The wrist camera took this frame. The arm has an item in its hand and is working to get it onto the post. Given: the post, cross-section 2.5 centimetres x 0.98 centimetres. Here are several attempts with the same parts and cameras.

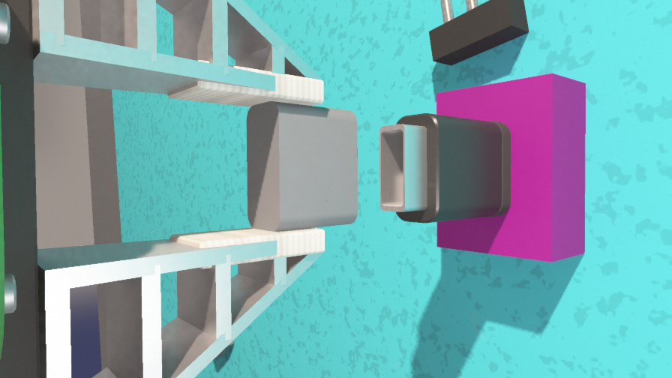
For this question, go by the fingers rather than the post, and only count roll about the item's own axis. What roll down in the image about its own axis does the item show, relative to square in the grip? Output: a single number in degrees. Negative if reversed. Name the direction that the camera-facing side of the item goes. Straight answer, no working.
0
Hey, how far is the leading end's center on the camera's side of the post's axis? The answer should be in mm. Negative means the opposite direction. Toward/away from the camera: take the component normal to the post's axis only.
0
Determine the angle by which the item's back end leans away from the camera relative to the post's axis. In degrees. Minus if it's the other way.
0
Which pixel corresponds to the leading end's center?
[340, 167]
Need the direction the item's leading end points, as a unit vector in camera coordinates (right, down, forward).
[0.76, -0.02, 0.65]

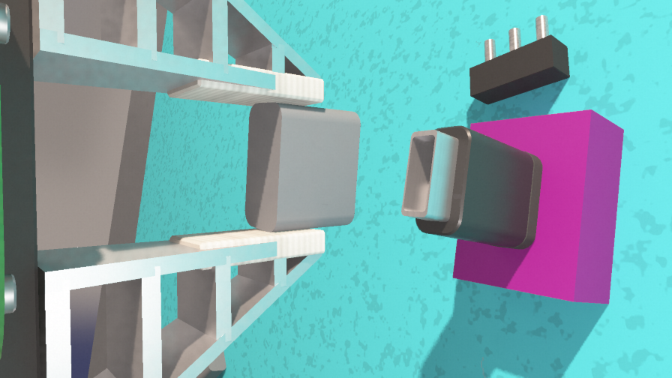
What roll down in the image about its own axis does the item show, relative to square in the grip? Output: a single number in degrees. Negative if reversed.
6
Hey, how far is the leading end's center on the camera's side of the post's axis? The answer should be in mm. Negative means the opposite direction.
-4
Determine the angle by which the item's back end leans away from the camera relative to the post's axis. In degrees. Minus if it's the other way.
-5
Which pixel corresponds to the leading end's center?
[340, 167]
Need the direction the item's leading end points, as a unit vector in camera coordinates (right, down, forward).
[0.76, -0.02, 0.65]

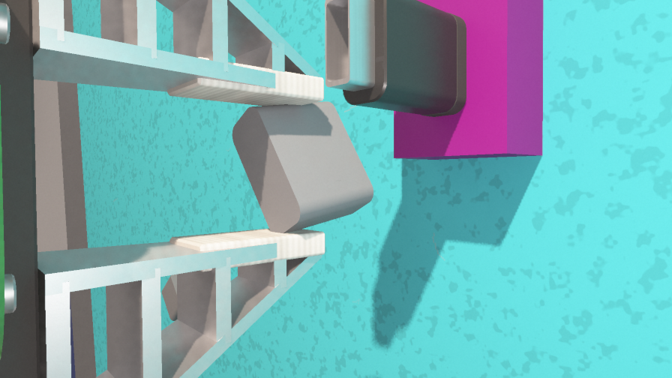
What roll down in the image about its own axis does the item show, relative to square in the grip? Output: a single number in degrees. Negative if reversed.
-26
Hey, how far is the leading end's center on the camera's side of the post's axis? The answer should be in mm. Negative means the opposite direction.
11
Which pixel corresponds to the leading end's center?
[338, 158]
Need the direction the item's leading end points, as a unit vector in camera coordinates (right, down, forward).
[0.72, -0.17, 0.67]

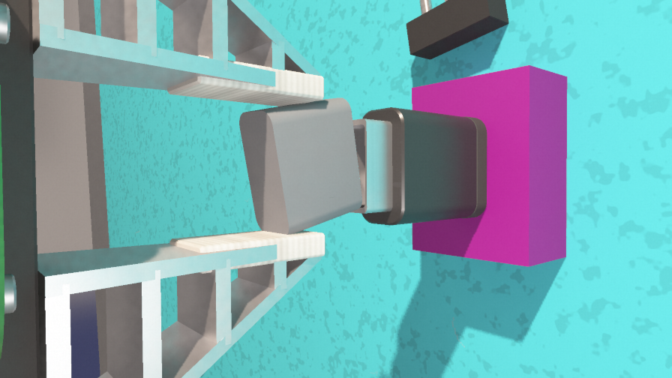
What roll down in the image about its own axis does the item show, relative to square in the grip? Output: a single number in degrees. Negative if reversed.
4
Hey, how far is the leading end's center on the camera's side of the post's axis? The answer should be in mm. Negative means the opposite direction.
0
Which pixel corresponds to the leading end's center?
[339, 154]
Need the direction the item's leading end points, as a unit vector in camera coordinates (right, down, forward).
[0.74, -0.24, 0.63]

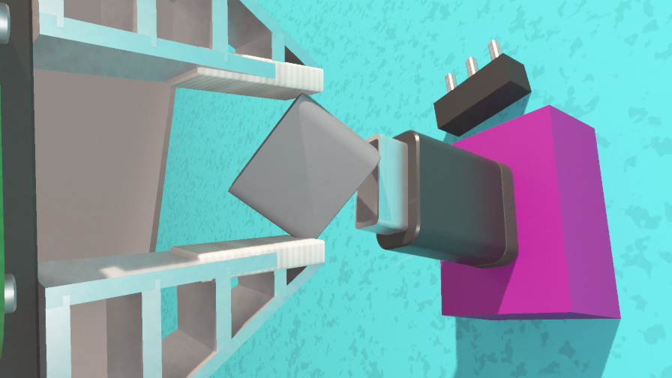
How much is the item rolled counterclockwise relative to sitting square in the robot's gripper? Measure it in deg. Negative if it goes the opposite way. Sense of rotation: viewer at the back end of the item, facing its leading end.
-19
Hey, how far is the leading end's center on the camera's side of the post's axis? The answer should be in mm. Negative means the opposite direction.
2
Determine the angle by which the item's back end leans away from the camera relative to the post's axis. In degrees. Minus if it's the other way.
19
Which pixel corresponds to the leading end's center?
[342, 197]
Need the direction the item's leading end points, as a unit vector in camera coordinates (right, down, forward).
[0.78, 0.58, 0.22]

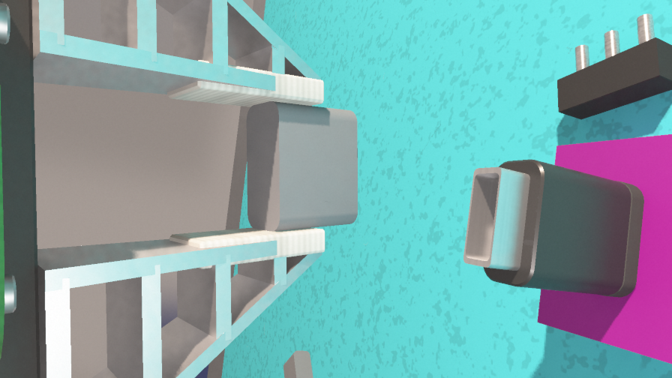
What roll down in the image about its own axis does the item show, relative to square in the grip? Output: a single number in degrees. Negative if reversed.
0
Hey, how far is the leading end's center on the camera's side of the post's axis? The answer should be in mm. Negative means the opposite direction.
-20
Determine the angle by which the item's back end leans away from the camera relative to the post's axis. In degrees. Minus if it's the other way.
-16
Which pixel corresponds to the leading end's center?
[340, 167]
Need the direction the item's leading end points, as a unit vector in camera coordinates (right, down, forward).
[0.76, -0.02, 0.65]
